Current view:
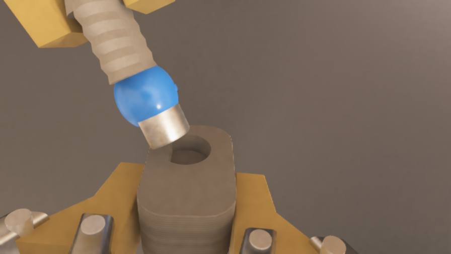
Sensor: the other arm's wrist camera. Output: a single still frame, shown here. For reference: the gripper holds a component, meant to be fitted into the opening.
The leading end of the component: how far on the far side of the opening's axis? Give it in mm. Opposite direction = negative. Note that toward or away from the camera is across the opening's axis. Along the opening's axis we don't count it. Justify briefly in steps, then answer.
Tip at [167, 138], opening at [185, 148]
Gap along the axis ≈ 6.8 mm
Pushed straight in, it lands at [168, 160]
Its miss has a component of 11.3 px towards the camera
Scale that way ≈ 2.29 px/mm
Offset = 11.3 / 2.29 = 4.9 mm
Answer: -4.9

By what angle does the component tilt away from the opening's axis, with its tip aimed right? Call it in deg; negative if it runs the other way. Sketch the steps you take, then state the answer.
Tip at [167, 138]
30 mm back along its center line: [110, 20]
If it were straight, that would be at [164, 12]
The difference has a component of 61.4 px left
At about 4.92 px/mm, that's 61.4 / 4.92 = 12.5 mm
Its back end leans asin(12.5 / 30) = 25° that way, so its tip points right
Answer: 25

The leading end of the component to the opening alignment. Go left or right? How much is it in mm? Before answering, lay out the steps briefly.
Tip at [167, 138], opening at [185, 148]
Gap along the axis ≈ 6.8 mm
Pushed straight in, it lands at [168, 160]
Its miss has a component of 17.5 px left
Scale that way ≈ 3.76 px/mm
Offset = 17.5 / 3.76 = 4.7 mm
Answer: Right, 4.7 mm

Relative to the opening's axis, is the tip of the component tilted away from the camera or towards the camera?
Towards

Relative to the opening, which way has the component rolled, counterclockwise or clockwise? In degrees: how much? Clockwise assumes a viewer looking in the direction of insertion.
Counterclockwise, 6 deg
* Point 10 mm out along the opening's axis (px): [186, 117]
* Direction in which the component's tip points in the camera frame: [0.39, 0.89, 0.24]
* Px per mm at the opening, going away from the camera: 2.2
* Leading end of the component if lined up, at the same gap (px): [186, 127]
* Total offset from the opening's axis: 6.8 mm
